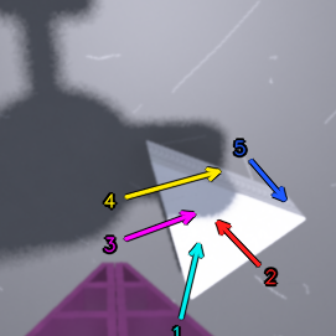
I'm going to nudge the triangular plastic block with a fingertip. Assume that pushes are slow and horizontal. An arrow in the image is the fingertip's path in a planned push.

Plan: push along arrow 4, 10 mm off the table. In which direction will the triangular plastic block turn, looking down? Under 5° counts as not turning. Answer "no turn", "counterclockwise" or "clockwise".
clockwise
